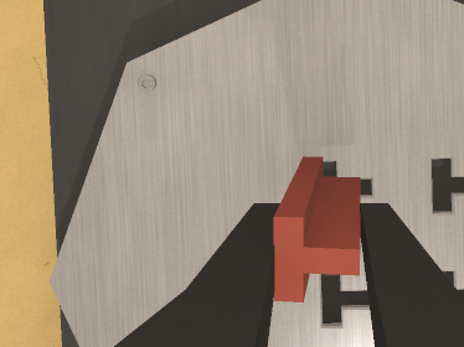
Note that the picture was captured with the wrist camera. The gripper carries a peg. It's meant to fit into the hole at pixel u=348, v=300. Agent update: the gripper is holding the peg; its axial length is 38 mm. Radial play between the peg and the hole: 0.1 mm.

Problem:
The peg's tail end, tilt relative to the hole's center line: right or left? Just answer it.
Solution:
Left
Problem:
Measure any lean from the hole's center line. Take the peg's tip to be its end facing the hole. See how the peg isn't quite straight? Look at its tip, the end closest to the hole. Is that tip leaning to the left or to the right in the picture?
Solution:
Right
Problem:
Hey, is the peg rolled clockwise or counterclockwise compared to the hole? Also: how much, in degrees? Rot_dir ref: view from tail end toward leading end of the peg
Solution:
2° clockwise
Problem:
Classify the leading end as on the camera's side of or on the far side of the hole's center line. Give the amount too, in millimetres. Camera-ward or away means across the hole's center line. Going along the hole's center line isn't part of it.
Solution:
33 mm to the camera's side
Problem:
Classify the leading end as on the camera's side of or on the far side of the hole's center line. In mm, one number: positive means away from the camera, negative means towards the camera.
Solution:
-33
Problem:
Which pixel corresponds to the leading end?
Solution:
(331, 185)
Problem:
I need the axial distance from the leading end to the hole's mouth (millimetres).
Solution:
7
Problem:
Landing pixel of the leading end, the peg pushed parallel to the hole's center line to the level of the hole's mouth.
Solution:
(332, 176)
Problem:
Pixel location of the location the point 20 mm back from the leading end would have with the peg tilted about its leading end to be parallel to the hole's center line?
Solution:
(330, 217)
